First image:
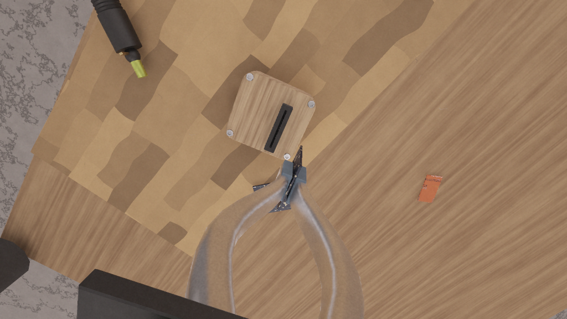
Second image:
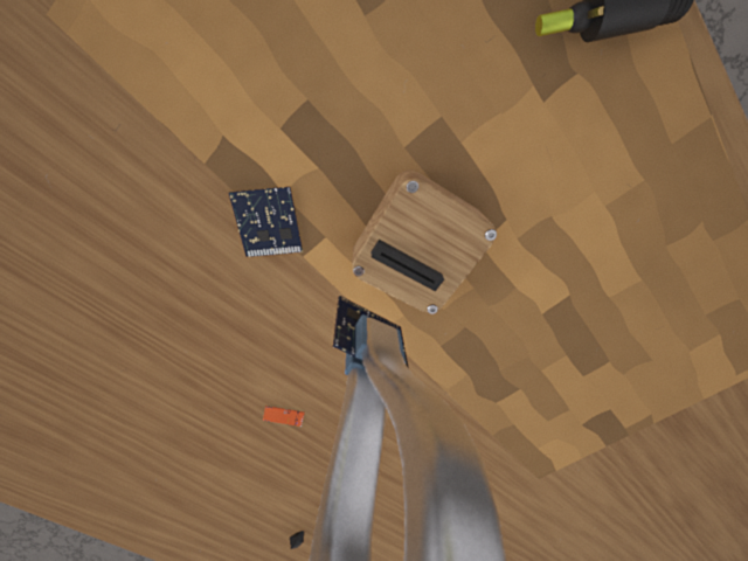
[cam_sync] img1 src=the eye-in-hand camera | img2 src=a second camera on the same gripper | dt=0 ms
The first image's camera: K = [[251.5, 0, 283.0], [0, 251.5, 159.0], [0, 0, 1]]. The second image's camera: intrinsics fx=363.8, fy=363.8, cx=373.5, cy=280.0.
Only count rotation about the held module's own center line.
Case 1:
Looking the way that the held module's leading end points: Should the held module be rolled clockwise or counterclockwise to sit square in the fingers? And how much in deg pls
Counterclockwise, 4°
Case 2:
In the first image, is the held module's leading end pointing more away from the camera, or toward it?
Away
